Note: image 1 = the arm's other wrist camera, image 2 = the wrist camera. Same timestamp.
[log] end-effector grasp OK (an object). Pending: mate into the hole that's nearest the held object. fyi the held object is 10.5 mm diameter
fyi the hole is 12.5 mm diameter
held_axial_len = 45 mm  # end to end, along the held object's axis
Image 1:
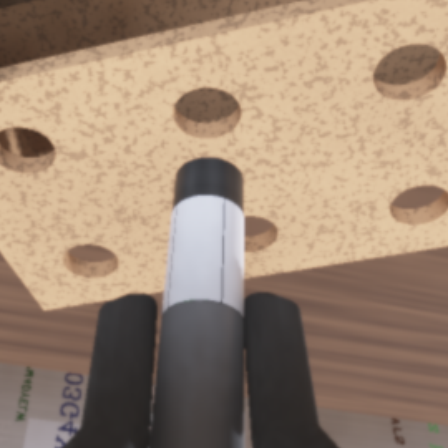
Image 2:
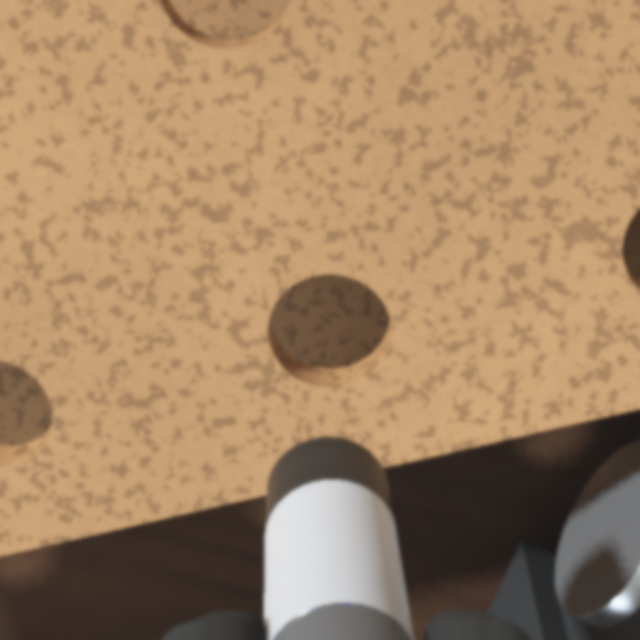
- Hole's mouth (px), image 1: [207, 113]
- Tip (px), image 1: [209, 178]
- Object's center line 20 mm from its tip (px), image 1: [203, 294]
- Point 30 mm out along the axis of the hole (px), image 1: [210, 250]
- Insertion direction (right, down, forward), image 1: [-0.01, -0.65, 0.76]
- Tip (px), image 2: [327, 488]
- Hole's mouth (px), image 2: [329, 331]
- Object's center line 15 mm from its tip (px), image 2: [334, 590]
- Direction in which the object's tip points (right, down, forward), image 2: [-0.05, -0.34, 0.94]
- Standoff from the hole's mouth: 20.7 mm
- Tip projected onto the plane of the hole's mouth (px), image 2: [330, 379]
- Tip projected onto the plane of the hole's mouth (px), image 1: [207, 91]

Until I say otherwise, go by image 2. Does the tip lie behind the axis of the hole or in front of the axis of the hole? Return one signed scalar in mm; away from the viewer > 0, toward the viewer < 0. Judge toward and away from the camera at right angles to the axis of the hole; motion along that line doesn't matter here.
5.3

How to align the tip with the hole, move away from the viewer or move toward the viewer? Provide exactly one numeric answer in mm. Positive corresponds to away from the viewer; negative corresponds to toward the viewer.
-5.3

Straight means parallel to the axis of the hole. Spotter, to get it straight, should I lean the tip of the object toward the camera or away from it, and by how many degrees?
Toward the camera, 2°

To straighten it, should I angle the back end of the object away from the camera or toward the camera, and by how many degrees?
Away from the camera, 2 degrees

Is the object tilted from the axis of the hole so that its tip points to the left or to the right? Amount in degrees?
3° left
